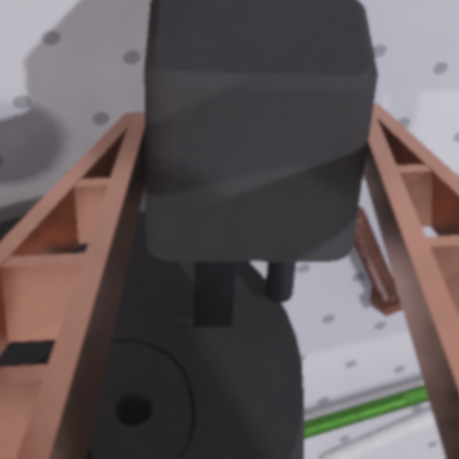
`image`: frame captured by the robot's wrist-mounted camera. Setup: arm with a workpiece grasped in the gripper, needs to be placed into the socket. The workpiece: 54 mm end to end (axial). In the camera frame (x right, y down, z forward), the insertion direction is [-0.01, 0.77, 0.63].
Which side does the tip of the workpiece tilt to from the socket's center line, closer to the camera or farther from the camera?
closer
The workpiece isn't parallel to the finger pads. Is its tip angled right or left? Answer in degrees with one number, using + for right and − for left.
-4
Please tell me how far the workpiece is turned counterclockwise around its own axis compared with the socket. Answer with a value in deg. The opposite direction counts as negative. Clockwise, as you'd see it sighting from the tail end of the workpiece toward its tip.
-11
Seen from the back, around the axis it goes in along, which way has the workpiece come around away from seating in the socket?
Clockwise
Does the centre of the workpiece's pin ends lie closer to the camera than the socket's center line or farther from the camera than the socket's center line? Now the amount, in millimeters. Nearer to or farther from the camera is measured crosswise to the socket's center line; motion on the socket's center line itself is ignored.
farther, 16.2 mm
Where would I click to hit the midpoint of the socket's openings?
[96, 417]
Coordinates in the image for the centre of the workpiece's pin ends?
[243, 294]
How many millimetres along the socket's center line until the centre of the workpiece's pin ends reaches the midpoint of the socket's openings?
3.1 mm
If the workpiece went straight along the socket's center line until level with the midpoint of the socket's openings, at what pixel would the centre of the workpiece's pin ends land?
[244, 305]
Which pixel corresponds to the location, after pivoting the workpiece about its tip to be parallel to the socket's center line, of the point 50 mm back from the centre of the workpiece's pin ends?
[230, 63]
